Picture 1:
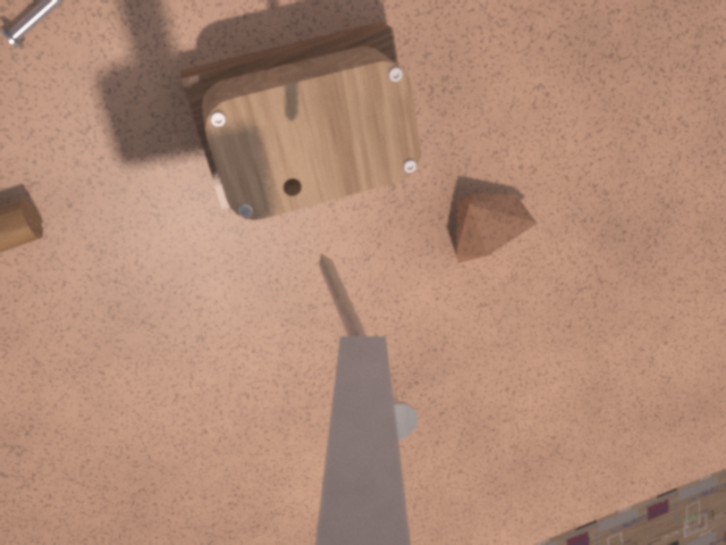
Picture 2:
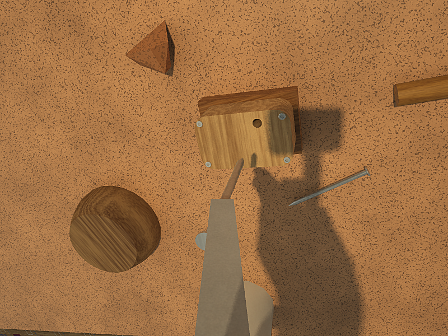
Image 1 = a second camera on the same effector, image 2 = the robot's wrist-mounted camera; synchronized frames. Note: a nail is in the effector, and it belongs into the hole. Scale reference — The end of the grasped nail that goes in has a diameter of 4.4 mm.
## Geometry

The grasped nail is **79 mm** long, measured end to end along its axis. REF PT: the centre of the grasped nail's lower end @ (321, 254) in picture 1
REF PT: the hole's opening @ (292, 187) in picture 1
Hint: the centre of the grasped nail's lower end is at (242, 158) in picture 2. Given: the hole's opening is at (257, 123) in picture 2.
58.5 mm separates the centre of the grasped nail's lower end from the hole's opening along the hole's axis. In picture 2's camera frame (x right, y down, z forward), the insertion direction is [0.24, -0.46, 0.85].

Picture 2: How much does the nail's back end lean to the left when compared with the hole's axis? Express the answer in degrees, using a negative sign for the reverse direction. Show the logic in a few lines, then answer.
Tip at (242, 158)
30 mm back along its center line: (232, 182)
If it were straight, that would be at (232, 182)
The difference has a component of 0.1 px to the right
At about 1.87 px/mm, that's 0.1 / 1.87 = 0.1 mm
Its back end leans asin(0.1 / 30) = 0° that way
Answer: 0
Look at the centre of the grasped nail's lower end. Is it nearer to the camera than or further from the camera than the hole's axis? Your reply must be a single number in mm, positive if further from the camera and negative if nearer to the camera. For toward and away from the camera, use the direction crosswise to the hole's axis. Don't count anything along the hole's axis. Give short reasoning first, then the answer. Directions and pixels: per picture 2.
Picture 2: tip at (242, 158), hole at (257, 123)
Picture 1: tip at (321, 254), hole at (292, 187)
Let g be the gap along the axis, d the offset away from picture 2's camera, and s the offset to the right in picture 2
s ≈ 0.4 mm
In picture 2 it looks 22.8 mm out along the axis: 0.38 g + 0.93 d = 22.8
In picture 1 it looks 21.8 mm out along the axis: 0.38 g - 0.72 d - 0.57 s = 21.8
Solving: g = 58.9 mm, d = 0.5 mm
Answer: 0.5
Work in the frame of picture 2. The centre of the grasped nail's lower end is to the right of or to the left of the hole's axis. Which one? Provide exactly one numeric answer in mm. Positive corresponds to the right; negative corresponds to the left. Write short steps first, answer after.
Tip at (242, 158), hole at (257, 123)
Gap along the axis ≈ 58.5 mm
Pushed straight in, it lands at (257, 124)
Its miss has a component of 0.5 px to the right
Scale that way ≈ 1.33 px/mm
Offset = 0.5 / 1.33 = 0.4 mm
Answer: 0.4
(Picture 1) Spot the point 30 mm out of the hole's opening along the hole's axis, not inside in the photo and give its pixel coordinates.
(306, 219)
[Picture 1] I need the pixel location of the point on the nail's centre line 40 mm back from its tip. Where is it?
(351, 323)
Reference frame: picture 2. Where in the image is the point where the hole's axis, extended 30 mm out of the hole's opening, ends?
(250, 138)
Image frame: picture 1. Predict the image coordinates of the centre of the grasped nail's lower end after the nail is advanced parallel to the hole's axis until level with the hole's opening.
(292, 185)
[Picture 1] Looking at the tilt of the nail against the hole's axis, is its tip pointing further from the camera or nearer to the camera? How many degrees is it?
0°
